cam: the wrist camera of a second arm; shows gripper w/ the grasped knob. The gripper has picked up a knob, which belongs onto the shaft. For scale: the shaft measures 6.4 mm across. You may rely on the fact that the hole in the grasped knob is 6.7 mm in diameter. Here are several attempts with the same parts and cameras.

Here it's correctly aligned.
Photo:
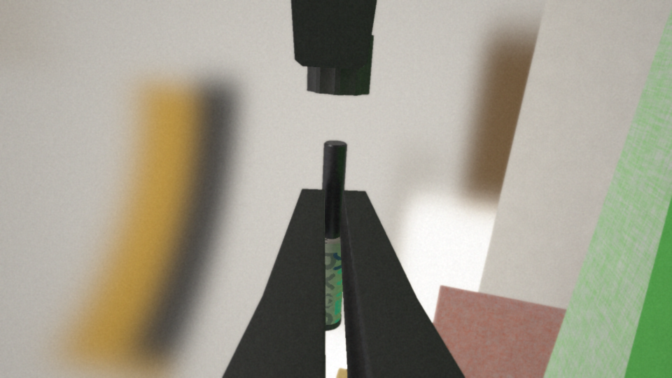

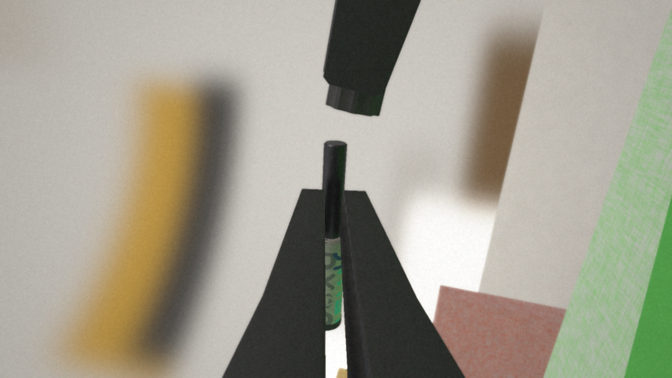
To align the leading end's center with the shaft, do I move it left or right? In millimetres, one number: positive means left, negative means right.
4.2

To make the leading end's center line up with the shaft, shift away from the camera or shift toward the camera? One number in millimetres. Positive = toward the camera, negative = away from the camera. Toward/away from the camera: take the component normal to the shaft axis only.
11.3

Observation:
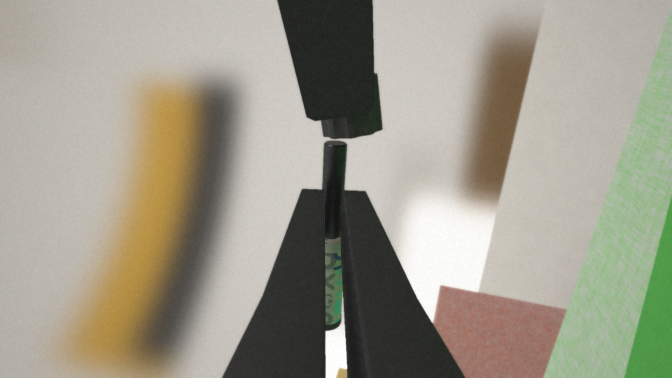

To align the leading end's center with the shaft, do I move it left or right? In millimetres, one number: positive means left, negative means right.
4.5

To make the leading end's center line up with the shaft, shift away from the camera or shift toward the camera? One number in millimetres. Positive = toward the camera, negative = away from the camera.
0.6
